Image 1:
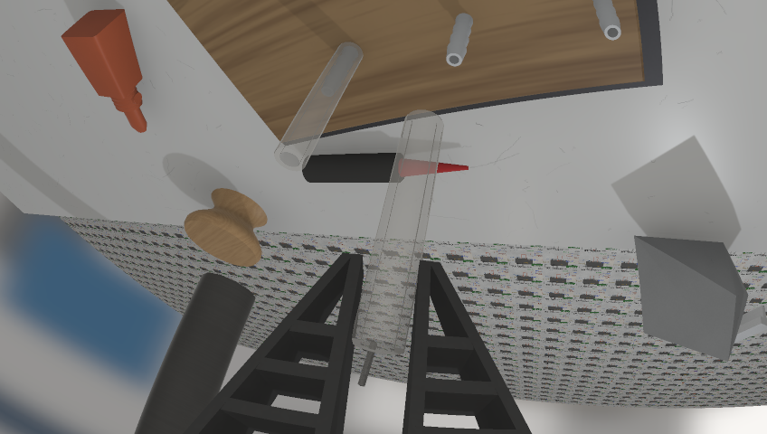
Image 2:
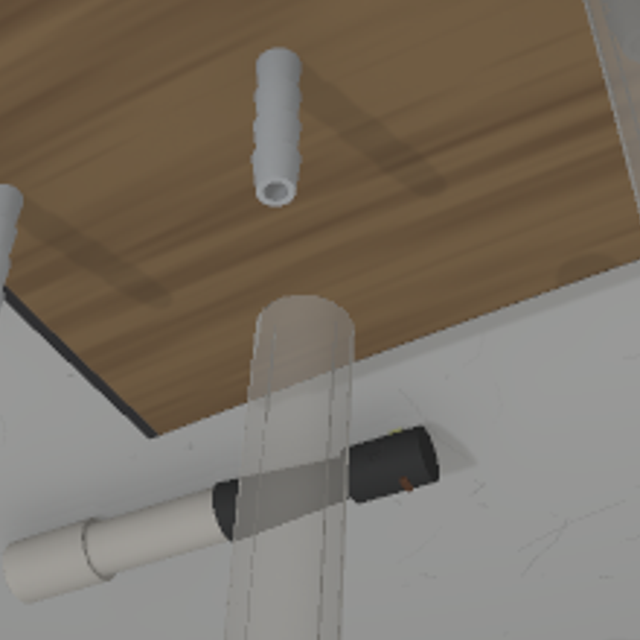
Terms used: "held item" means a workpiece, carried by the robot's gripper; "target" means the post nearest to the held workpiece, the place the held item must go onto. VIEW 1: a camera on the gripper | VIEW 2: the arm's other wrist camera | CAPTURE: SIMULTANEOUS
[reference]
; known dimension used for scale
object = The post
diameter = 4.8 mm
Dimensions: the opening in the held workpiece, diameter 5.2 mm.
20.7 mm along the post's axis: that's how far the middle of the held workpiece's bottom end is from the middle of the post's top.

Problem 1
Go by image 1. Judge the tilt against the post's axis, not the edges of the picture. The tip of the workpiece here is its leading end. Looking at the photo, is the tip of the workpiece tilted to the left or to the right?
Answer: To the left.
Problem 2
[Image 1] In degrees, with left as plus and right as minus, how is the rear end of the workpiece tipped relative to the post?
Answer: -3.8°
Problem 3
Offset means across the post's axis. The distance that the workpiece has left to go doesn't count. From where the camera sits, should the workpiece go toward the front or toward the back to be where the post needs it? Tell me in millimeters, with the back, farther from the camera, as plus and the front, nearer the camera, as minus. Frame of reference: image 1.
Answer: -3.4 mm
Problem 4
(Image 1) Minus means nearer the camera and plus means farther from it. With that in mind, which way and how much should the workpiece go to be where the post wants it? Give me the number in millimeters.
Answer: -3.4 mm
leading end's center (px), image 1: [424, 123]
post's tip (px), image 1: [454, 59]
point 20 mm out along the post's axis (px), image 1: [439, 112]
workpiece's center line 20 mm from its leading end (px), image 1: [408, 201]
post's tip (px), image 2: [275, 191]
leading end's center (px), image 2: [305, 327]
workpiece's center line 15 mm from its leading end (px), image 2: [294, 468]
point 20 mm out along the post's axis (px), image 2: [273, 347]
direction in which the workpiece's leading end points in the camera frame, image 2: [-0.01, -0.80, 0.60]
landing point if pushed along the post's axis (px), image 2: [304, 166]
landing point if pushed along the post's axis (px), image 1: [441, 67]
